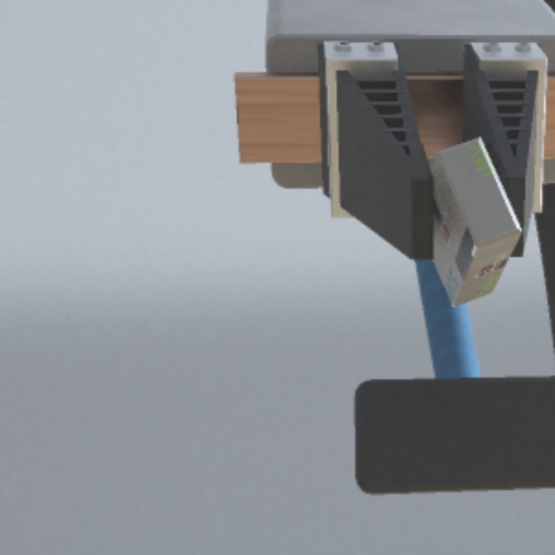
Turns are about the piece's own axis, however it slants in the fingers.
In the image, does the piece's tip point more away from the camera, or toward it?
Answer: toward
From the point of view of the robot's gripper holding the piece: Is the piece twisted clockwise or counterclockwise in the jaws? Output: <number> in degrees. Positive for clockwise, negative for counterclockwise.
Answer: 19
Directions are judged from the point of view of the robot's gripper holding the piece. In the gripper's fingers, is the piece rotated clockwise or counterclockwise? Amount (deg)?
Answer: 19° clockwise
